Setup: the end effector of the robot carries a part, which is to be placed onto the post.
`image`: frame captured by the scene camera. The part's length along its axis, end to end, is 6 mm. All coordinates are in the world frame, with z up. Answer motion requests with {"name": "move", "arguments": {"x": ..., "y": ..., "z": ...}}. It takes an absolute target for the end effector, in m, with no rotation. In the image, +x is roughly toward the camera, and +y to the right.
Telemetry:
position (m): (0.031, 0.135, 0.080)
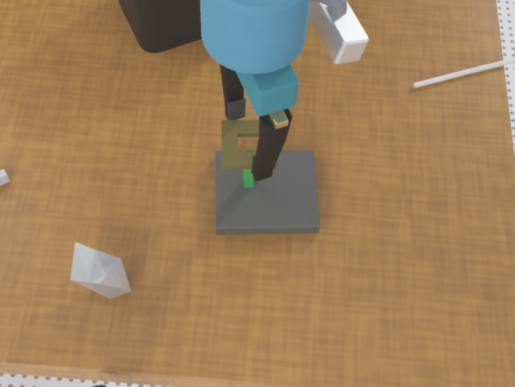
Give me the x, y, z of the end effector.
(0.031, 0.135, 0.080)

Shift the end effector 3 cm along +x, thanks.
{"name": "move", "arguments": {"x": 0.061, "y": 0.135, "z": 0.080}}
